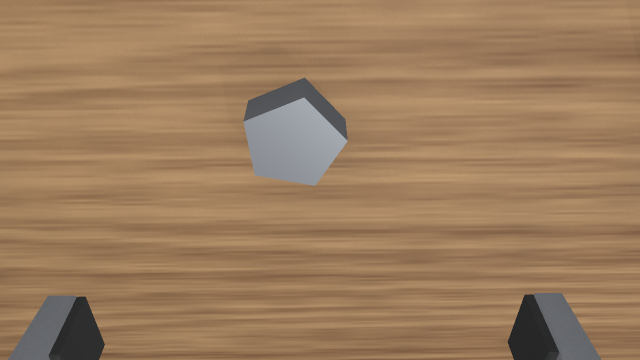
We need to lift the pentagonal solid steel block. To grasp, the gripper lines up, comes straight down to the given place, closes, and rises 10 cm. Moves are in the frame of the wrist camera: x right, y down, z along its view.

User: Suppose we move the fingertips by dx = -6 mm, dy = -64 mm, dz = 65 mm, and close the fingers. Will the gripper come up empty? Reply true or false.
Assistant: false

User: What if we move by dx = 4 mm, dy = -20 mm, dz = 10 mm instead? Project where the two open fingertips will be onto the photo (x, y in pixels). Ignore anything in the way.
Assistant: (129, 229) and (515, 227)

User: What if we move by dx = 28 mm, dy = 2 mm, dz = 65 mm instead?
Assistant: (255, 276) and (524, 275)

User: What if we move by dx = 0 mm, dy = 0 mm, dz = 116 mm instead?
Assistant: (207, 250) and (418, 249)
